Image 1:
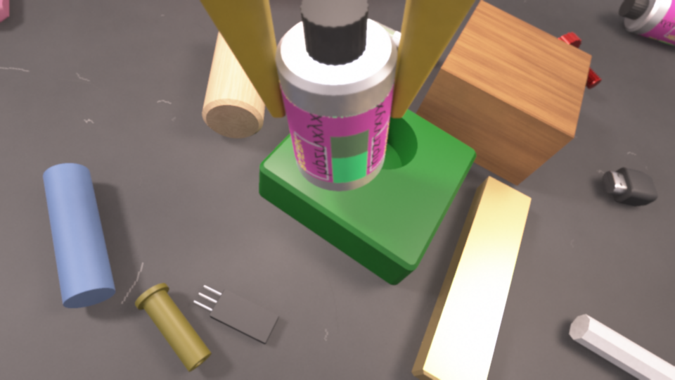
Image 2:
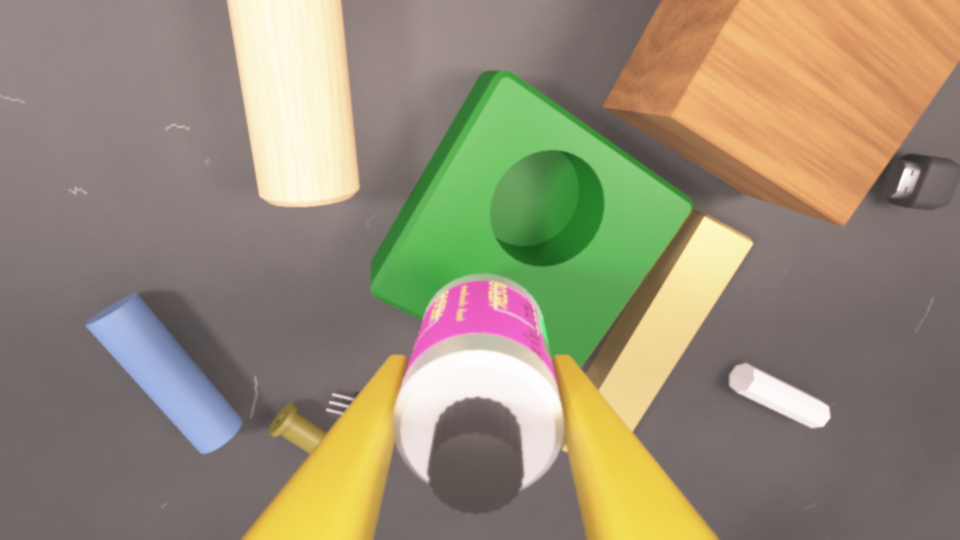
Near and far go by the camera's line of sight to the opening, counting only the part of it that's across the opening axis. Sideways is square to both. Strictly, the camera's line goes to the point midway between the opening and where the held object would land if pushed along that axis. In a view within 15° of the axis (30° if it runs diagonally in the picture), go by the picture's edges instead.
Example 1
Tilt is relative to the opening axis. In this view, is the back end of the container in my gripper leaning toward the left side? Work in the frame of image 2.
Yes

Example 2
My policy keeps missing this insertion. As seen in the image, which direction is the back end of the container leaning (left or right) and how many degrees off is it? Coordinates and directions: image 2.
Left, 13 degrees

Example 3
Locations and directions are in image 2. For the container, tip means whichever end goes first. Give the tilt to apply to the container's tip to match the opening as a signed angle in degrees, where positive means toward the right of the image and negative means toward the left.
-13°

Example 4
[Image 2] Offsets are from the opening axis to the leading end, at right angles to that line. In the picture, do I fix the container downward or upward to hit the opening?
Fix it upward in the picture.

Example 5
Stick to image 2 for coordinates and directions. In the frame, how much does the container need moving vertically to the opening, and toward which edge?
29 mm, toward the top edge

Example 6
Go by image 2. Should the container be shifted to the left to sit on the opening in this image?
No

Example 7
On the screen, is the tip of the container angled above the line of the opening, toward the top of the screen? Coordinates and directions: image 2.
No

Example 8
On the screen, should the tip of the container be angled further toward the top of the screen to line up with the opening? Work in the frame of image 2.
Yes

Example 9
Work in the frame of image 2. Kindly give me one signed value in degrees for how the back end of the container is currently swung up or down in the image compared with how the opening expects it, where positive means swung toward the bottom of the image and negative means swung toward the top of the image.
-2°
